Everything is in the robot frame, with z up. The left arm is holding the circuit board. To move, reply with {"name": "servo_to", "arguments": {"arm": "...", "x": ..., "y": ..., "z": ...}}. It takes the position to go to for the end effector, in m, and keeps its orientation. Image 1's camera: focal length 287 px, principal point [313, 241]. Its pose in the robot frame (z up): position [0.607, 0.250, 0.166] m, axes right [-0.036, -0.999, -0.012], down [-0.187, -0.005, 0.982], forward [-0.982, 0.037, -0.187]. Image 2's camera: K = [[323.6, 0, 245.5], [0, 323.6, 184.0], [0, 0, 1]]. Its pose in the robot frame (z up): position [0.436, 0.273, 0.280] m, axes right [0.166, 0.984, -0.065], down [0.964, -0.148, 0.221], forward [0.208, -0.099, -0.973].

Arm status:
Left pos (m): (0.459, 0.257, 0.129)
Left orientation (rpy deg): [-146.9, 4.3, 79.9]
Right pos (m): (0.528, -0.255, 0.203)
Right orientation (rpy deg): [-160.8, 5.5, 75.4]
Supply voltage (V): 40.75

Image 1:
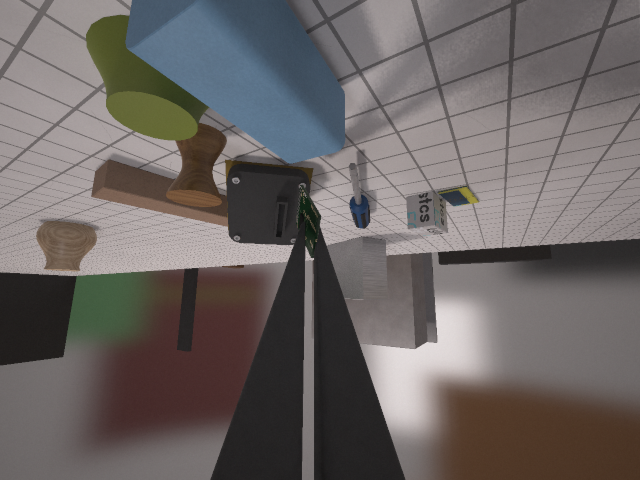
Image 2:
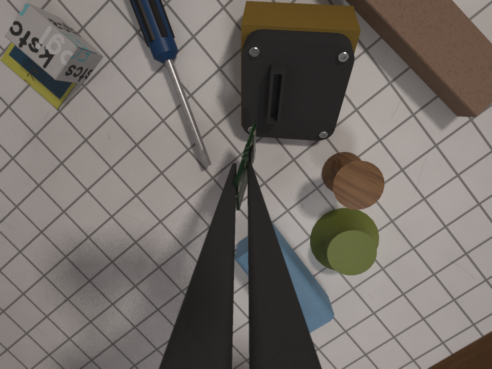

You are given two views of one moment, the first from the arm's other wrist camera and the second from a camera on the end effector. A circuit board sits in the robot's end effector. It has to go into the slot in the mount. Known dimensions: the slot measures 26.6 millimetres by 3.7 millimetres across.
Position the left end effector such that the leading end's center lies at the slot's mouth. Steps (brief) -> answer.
Now at (0.459, 0.257, 0.129)
Move by (-0.018, 0.013, 0.005)
x: 0.459 - 0.018 = 0.441
y: 0.257 + 0.013 = 0.270
z: 0.129 + 0.005 = 0.134
Final answer: {"name": "servo_to", "arguments": {"arm": "left", "x": 0.441, "y": 0.270, "z": 0.134}}
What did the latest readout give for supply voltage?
40.75 V
